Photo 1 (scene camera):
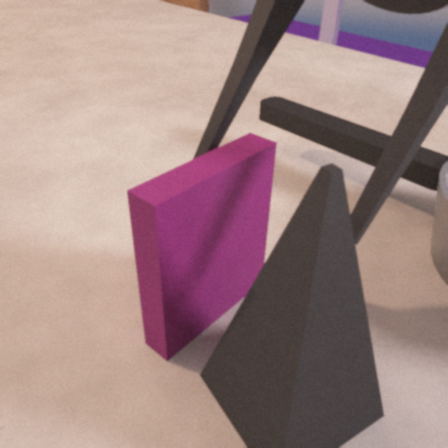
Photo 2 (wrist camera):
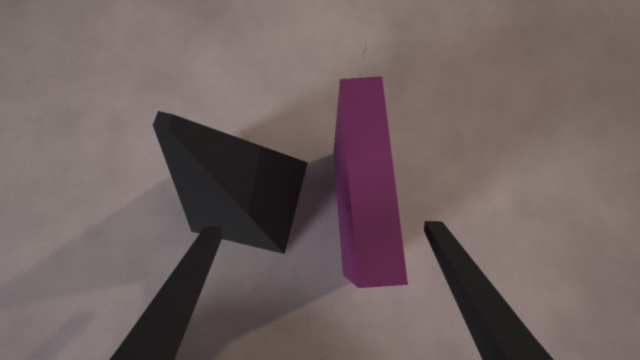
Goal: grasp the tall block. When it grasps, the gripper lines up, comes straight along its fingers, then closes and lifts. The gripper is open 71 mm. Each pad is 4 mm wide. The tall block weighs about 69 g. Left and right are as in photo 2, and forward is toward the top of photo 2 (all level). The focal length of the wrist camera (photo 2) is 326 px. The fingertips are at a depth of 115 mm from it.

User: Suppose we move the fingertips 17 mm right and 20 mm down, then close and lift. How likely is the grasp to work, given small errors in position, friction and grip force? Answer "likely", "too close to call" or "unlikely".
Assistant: likely

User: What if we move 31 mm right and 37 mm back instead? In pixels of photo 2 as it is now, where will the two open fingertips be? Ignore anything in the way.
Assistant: (309, 344) and (529, 339)

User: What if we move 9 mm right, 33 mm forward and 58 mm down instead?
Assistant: (274, 179) and (404, 175)
